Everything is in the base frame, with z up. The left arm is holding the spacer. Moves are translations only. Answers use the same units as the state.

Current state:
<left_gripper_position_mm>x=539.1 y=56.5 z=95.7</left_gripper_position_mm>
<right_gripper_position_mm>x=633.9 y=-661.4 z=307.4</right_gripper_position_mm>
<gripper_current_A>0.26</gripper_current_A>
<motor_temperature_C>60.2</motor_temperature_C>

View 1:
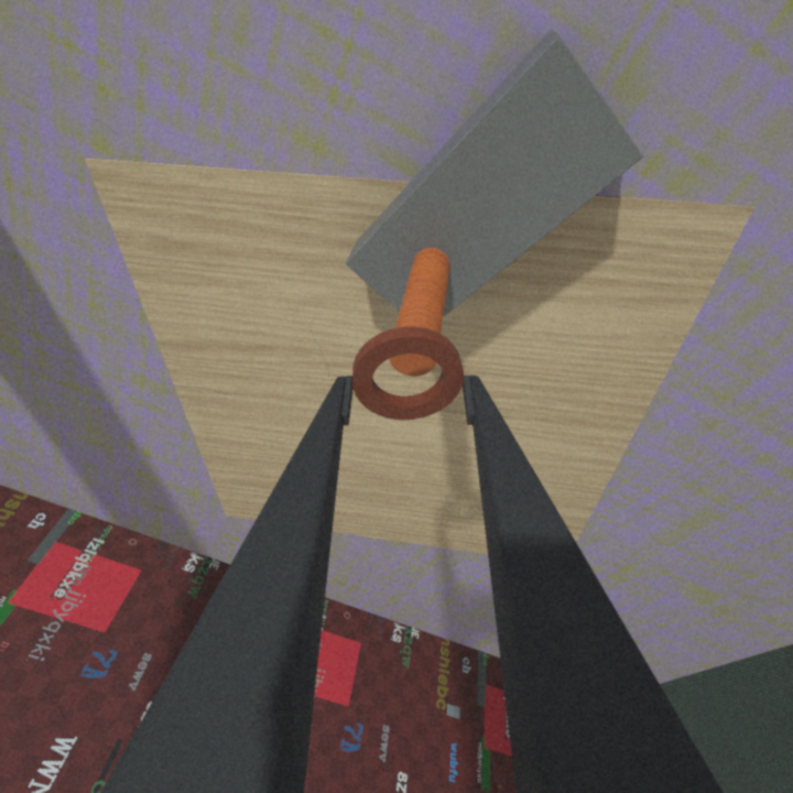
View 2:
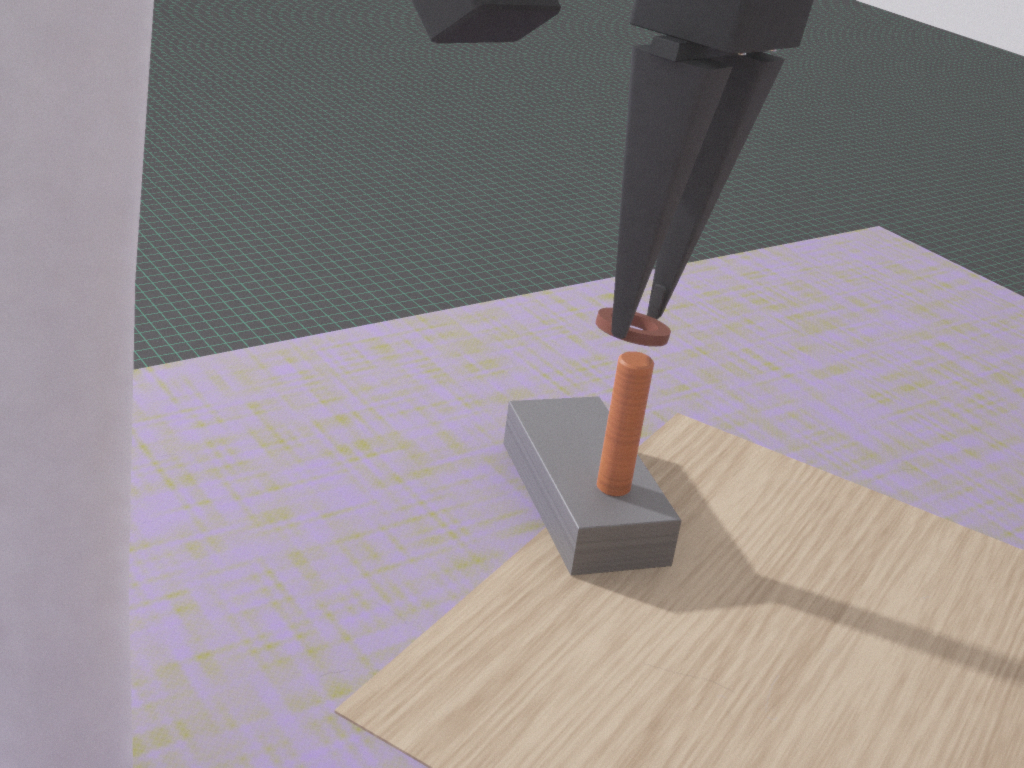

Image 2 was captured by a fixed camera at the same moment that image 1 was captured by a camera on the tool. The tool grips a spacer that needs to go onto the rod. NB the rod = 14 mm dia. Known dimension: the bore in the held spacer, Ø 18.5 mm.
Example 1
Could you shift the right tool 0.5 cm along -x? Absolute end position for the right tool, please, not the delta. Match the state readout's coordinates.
x=628.9 y=-661.4 z=307.4
